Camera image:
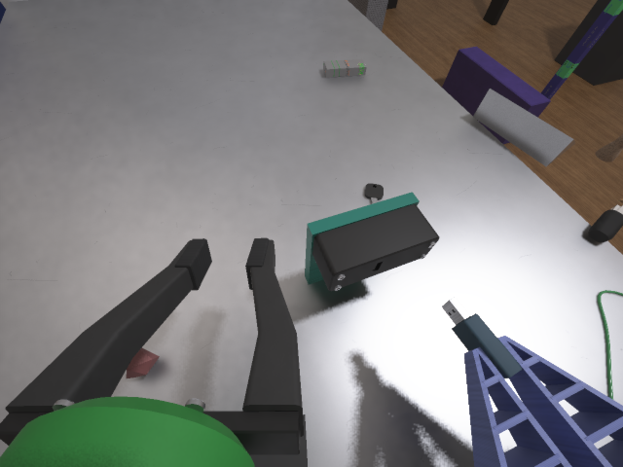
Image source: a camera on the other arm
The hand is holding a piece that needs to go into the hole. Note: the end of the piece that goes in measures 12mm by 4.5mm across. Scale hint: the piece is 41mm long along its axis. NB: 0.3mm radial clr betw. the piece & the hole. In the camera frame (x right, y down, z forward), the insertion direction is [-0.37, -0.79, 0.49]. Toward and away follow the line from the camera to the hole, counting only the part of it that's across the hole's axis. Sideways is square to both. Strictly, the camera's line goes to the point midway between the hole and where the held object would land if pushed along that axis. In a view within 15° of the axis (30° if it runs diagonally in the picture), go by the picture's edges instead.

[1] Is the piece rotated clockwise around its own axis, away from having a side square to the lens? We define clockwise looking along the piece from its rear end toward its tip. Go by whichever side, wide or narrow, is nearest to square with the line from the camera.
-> Yes

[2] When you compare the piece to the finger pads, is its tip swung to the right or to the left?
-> Left

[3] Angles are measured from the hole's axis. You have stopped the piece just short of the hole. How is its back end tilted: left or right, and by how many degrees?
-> Right, 5.9°

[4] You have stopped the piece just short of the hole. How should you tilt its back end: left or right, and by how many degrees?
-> Left, 5.9°
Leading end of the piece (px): [447, 301]
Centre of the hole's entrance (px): [376, 267]
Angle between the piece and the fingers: 6.1°
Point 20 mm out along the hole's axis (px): [393, 295]
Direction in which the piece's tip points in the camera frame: [-0.46, -0.75, 0.48]
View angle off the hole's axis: 72.6°

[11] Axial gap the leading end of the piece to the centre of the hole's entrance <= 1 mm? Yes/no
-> No
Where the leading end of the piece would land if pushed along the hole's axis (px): [412, 248]
